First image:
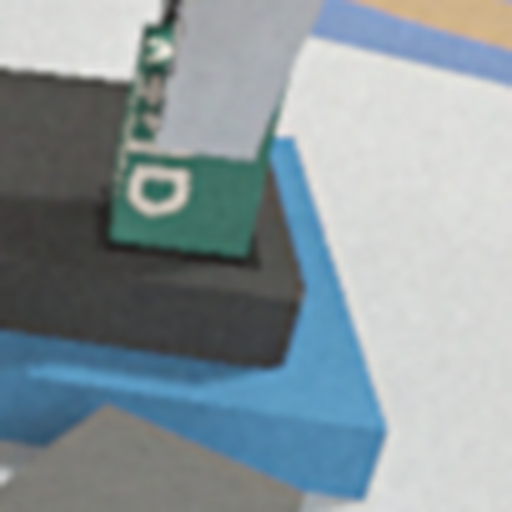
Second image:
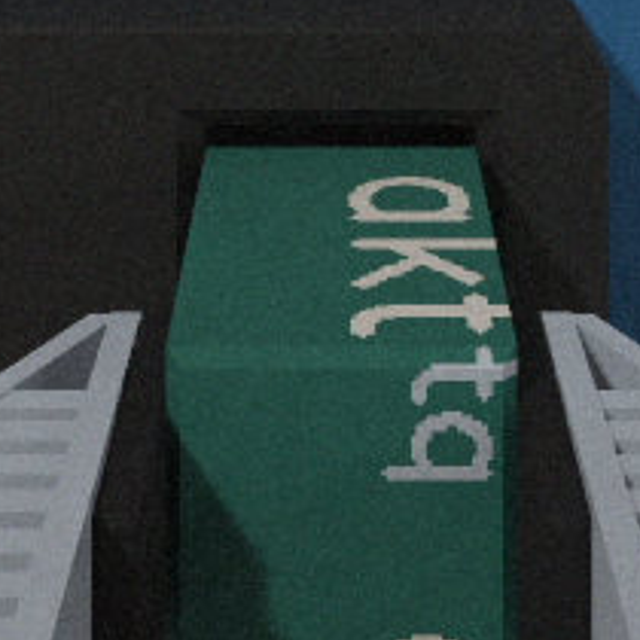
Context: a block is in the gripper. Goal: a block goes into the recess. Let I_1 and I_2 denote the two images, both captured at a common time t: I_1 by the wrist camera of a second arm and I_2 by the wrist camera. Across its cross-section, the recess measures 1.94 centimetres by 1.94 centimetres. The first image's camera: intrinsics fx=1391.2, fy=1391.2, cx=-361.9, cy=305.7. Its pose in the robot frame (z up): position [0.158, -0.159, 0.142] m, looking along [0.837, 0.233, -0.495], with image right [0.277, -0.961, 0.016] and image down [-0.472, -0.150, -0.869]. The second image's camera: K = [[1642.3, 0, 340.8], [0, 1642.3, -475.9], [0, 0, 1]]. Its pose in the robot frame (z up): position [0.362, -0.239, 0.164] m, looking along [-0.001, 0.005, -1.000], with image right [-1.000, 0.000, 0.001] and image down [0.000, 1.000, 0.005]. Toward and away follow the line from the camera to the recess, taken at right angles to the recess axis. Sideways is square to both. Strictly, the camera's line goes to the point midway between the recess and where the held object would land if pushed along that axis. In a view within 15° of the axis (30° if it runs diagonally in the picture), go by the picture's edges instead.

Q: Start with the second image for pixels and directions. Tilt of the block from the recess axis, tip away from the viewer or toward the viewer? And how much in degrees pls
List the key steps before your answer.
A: Tip at x=340, y=275
20 mm back along its center line: x=341, y=439
If it were straight, that would be at x=340, y=437
The difference has a component of 2.6 px away from the viewer
At about 17.39 px/mm, that's 2.6 / 17.39 = 0.1 mm
Its back end leans asin(0.1 / 20) = 0° that way
So: 0°
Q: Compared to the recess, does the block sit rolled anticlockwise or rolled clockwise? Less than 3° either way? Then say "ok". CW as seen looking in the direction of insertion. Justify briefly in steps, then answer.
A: Across its tip, its midline runs from x=219, y=275 to x=462, y=275
Matched to the recess, that would run from x=219, y=275 to x=462, y=275
So it's rolled about 0°
So: ok
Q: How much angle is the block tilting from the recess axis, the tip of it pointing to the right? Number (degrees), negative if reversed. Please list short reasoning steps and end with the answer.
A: Tip at x=340, y=275
20 mm back along its center line: x=341, y=439
If it were straight, that would be at x=340, y=437
The difference has a component of 0.3 px to the right
At about 17.43 px/mm, that's 0.3 / 17.43 = 0.0 mm
Its back end leans asin(0.0 / 20) = 0° that way
So: 0
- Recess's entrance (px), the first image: x=174, y=225
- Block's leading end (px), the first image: x=174, y=224
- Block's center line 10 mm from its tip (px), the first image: x=187, y=163
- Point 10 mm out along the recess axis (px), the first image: x=188, y=165
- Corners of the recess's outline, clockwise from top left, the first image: x=107, y=191, x=237, y=208, x=248, y=263, x=108, y=244
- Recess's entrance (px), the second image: x=340, y=272
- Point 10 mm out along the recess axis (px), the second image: x=340, y=345
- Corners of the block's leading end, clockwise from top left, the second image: x=219, y=154, x=462, y=154, x=462, y=396, x=219, y=396
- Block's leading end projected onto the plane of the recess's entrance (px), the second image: x=340, y=274
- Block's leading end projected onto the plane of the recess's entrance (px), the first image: x=173, y=225
